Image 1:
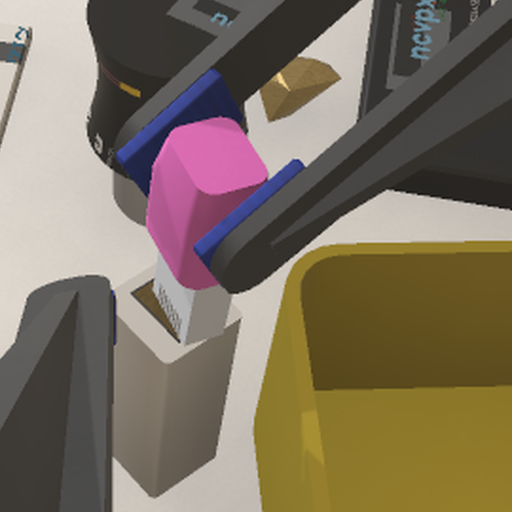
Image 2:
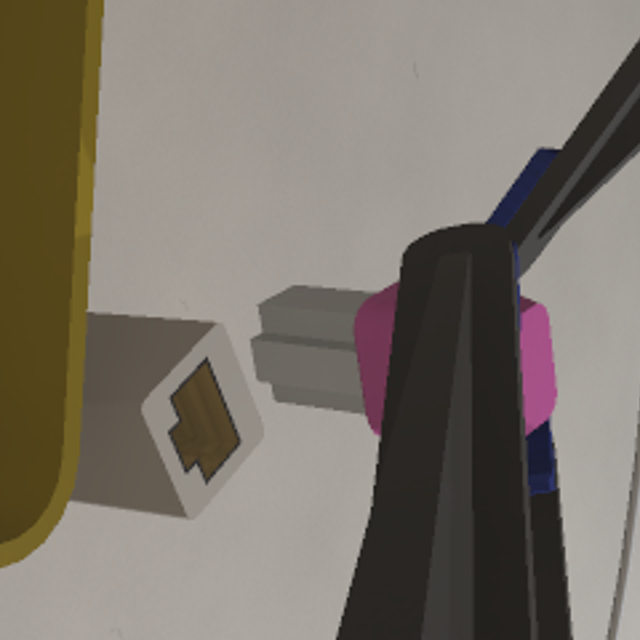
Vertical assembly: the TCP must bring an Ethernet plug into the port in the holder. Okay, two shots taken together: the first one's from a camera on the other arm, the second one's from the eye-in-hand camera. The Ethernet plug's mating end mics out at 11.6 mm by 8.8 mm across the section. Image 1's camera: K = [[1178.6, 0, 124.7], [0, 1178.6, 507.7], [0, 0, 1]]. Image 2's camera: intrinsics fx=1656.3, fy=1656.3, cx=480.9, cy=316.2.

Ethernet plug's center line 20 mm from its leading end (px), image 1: (205, 221)
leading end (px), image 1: (187, 312)
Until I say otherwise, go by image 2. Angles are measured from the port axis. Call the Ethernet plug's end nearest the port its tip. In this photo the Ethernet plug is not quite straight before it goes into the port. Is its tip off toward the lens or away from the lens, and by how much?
Away from the lens, 3°
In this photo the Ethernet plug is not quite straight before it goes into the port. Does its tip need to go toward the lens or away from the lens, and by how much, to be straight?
Toward the lens, 3°
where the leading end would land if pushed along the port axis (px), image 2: (205, 336)
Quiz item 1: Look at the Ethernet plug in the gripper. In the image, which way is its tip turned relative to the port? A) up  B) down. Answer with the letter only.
A
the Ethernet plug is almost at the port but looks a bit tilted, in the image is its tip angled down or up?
its tip is angled up.
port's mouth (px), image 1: (172, 306)
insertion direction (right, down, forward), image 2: [-0.87, -0.06, 0.49]
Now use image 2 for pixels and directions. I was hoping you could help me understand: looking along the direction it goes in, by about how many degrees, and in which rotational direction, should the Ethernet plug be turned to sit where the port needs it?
15° counterclockwise
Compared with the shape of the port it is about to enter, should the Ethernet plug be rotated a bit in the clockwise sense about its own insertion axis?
No
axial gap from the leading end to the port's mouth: 11 mm
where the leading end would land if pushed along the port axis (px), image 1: (182, 354)
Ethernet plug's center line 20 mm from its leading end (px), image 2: (429, 360)
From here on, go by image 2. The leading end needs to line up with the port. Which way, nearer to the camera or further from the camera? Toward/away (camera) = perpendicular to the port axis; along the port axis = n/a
further
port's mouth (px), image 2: (206, 420)
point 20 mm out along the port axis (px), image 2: (349, 437)
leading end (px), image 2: (282, 342)
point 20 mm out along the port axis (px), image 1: (180, 223)
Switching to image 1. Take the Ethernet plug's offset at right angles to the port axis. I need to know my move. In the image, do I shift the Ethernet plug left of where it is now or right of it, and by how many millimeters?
Left of it, 2 mm
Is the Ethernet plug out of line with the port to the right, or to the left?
right
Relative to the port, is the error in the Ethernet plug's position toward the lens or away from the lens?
Toward the lens
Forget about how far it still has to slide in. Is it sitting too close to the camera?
Yes
